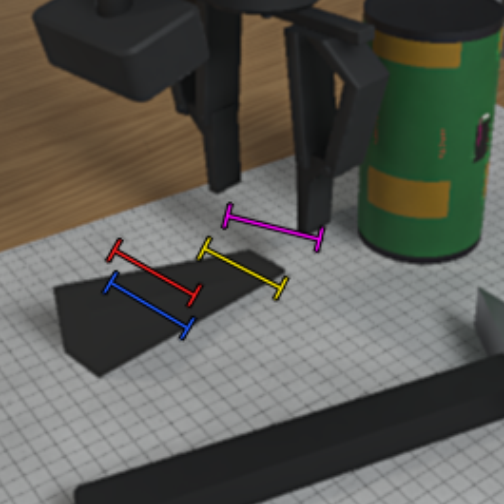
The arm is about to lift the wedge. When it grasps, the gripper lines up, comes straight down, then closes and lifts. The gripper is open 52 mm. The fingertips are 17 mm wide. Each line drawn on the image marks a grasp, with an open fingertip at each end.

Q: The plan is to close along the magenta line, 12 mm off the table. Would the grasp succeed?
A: No
